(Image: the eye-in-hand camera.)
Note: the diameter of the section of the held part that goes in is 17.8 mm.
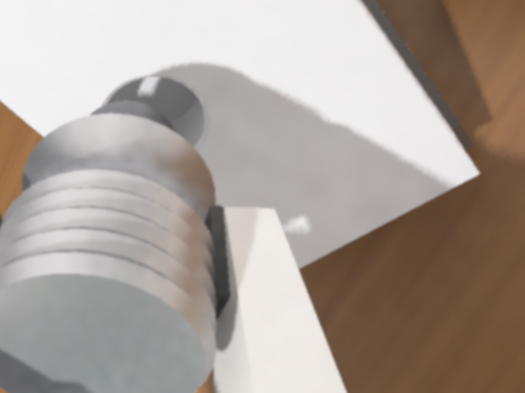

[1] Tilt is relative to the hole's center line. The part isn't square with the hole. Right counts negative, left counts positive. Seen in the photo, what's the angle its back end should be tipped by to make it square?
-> -4°
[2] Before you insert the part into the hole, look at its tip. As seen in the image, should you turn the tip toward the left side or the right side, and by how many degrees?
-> The left side, 4 degrees
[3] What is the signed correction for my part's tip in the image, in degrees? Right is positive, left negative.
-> -4°
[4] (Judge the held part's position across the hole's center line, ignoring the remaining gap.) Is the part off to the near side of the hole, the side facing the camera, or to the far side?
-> near
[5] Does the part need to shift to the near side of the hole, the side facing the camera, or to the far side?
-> far
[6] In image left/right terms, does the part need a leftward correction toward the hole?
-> No
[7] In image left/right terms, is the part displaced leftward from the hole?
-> Yes
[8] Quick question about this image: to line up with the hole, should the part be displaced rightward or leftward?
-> It should be displaced rightward.
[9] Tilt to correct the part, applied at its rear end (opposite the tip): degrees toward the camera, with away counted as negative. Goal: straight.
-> -2°
